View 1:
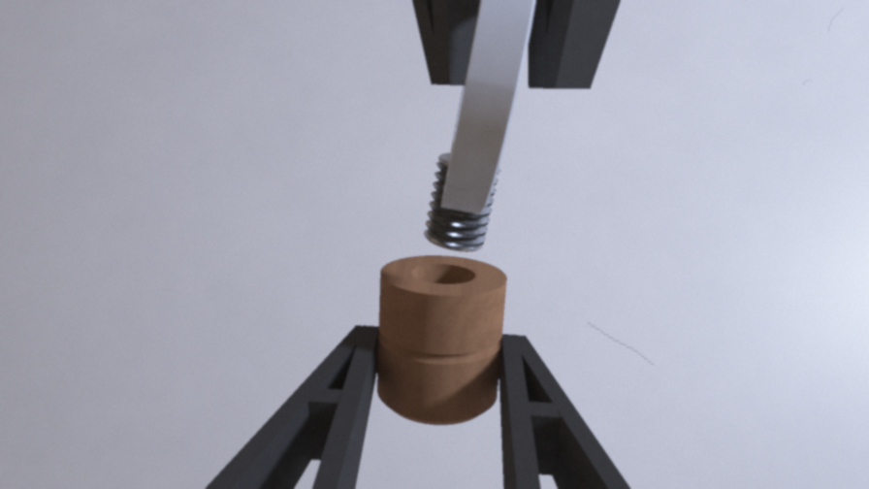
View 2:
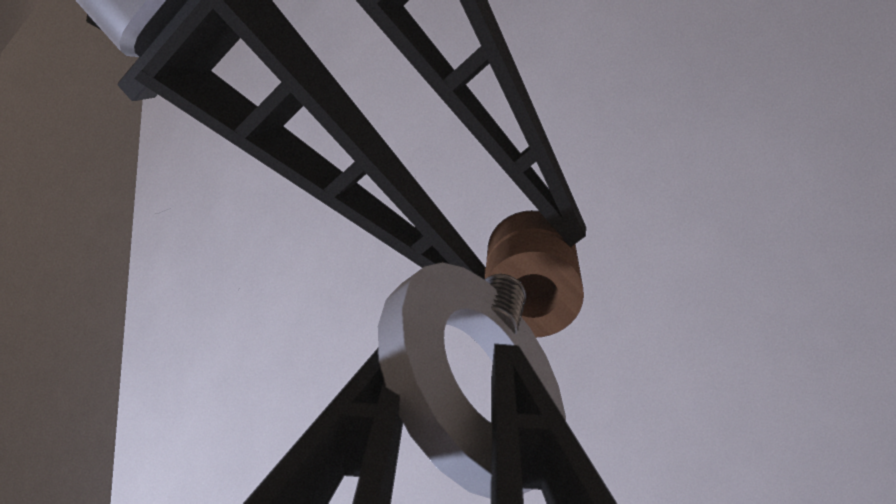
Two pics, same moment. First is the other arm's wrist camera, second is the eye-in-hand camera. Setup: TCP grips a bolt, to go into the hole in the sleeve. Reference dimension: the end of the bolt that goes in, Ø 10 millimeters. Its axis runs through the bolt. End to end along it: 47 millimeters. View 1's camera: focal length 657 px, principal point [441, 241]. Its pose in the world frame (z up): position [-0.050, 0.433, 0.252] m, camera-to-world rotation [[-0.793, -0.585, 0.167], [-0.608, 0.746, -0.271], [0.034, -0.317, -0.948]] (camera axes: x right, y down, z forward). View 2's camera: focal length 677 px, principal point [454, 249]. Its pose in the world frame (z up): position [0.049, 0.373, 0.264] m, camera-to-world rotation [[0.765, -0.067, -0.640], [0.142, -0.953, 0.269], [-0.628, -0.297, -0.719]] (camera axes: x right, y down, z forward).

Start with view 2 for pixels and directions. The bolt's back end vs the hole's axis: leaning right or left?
Left
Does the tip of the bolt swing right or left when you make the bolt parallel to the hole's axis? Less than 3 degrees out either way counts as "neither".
Left
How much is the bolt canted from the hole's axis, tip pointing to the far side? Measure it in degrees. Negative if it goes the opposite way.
-2
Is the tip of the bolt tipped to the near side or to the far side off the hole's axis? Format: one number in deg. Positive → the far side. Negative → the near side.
-2
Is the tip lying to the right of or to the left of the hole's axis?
Left
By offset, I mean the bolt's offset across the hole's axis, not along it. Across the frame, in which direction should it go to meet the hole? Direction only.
right
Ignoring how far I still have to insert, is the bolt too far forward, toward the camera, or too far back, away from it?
It's too far forward.
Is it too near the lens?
Yes
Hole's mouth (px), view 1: [443, 273]
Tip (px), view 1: [453, 240]
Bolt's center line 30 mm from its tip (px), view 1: [493, 45]
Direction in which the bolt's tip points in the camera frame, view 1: [-0.18, 0.93, 0.33]
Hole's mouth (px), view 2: [533, 296]
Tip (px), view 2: [502, 293]
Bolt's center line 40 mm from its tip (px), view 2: [461, 429]
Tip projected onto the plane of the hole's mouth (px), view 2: [503, 273]
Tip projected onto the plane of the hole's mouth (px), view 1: [450, 290]
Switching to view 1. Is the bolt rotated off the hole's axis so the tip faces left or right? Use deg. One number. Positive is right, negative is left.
-8
